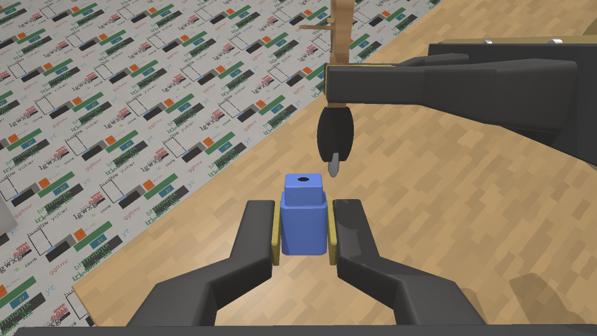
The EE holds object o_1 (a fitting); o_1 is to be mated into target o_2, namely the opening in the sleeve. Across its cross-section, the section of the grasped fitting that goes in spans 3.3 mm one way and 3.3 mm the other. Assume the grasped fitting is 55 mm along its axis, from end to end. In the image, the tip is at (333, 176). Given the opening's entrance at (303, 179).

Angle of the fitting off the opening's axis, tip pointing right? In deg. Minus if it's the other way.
-2
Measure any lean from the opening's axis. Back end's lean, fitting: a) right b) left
a
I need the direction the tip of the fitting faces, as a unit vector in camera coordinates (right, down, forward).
[-0.02, 0.95, 0.32]
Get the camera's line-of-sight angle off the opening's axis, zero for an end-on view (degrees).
69
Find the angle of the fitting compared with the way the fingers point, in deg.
89
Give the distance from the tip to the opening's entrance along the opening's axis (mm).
0.8
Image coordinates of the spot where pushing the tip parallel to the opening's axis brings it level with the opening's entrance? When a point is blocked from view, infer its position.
(333, 179)
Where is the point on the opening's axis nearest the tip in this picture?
(303, 177)
